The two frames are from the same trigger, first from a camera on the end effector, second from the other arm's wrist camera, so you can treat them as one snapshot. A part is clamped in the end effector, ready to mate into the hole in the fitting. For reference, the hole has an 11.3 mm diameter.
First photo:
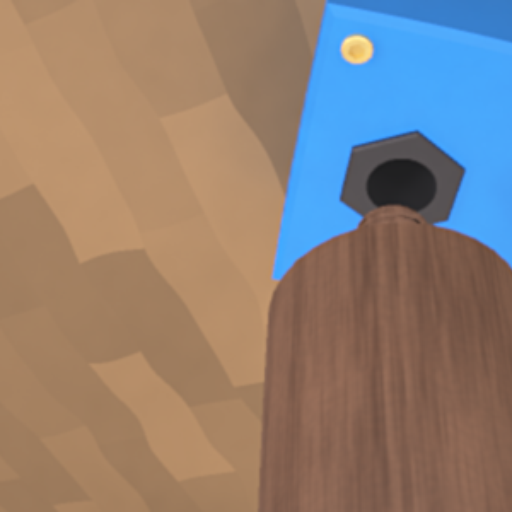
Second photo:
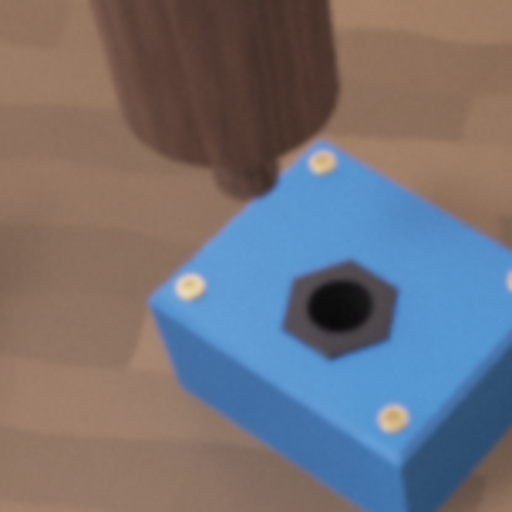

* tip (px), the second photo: [248, 179]
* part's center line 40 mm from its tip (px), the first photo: [409, 484]
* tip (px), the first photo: [392, 233]
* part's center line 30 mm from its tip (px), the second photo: [214, 9]
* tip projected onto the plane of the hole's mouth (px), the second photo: [275, 288]
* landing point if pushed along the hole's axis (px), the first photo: [395, 126]
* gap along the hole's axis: 26.0 mm
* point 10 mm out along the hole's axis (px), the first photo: [400, 226]
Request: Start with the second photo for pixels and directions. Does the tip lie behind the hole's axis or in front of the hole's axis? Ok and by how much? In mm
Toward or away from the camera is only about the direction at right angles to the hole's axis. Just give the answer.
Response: behind, 6.2 mm
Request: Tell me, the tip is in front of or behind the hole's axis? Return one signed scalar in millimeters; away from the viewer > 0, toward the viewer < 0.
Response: +6.2
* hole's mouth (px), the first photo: [401, 187]
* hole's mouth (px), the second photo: [340, 306]
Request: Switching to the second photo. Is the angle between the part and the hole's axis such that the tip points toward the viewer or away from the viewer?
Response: toward
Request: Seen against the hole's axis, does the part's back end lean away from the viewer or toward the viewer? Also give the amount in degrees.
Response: away, 3°
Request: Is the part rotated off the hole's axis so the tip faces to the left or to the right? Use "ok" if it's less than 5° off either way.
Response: ok
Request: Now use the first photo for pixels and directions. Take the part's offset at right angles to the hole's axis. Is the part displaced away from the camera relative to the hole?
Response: No
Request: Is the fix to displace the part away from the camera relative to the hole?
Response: Yes
